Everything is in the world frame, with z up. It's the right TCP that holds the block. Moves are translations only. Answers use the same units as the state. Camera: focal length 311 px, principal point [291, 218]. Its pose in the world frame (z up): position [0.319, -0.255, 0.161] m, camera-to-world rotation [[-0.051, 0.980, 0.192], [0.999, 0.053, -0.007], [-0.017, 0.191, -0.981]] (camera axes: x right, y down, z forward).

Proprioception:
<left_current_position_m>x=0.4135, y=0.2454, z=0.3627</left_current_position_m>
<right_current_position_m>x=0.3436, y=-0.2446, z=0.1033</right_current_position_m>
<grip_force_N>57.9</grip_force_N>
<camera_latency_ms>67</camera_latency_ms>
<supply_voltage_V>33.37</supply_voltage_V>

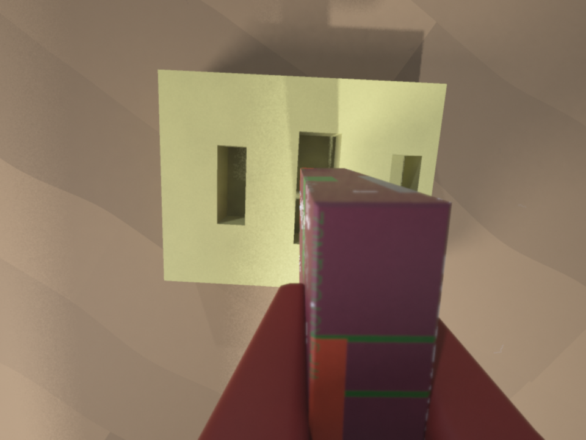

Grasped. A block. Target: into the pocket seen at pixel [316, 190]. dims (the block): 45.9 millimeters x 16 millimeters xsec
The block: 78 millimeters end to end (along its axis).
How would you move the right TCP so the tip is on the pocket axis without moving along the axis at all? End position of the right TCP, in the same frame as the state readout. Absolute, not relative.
x=0.3307, y=-0.2460, z=0.1033
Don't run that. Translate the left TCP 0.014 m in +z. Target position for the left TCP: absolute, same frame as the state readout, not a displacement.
x=0.4135, y=0.2454, z=0.3767
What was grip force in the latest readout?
57.9 N
